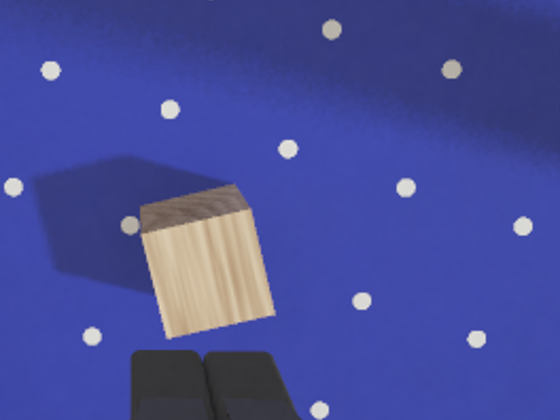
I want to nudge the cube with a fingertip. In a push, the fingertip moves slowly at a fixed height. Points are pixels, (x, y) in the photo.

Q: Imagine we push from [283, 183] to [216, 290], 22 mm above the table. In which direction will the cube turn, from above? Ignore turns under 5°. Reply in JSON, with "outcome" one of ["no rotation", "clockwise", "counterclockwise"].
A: {"outcome": "clockwise"}
